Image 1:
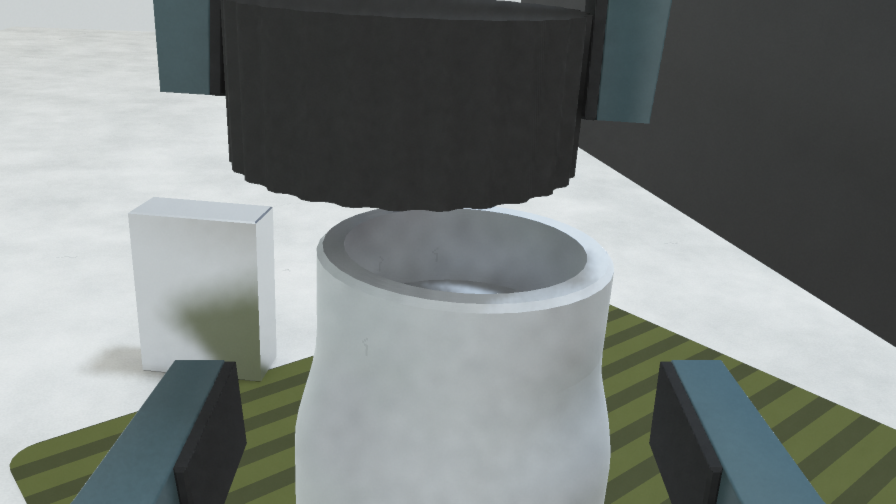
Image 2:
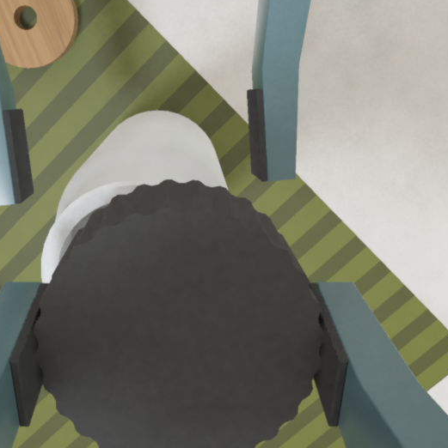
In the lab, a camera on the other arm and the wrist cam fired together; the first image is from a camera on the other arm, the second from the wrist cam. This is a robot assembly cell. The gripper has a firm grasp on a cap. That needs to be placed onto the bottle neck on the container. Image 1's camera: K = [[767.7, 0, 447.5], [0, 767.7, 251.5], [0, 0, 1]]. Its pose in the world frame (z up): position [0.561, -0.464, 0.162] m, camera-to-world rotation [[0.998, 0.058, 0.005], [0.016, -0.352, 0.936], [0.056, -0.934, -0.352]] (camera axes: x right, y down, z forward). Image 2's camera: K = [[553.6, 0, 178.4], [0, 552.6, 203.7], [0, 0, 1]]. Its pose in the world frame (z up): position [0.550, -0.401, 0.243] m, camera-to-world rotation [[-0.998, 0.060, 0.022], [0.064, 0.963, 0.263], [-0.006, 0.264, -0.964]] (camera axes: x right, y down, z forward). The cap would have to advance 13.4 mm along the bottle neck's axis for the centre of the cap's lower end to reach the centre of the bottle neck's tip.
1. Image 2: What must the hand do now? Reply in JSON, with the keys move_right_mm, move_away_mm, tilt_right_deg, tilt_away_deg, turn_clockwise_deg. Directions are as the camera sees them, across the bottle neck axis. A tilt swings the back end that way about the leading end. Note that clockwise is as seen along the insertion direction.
{"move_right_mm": -9.7, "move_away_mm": 2.3, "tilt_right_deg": 0, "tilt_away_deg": 1, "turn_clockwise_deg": 0}
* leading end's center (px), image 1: [404, 158]
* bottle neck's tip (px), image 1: [465, 244]
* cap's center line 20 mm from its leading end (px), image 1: [408, 19]
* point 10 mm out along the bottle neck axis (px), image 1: [469, 183]
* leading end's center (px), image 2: [178, 294]
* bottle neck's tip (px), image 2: [137, 275]
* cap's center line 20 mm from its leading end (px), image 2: [178, 341]
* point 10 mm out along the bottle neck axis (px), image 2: [133, 293]
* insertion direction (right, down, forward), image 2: [0.01, -0.26, 0.96]
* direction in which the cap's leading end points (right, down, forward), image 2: [0.00, -0.25, 0.97]
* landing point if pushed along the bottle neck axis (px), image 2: [179, 270]
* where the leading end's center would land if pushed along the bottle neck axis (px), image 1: [401, 242]
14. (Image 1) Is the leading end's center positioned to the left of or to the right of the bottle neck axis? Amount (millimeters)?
left, 10.0 mm
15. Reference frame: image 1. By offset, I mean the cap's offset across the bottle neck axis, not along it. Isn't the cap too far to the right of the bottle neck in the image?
No
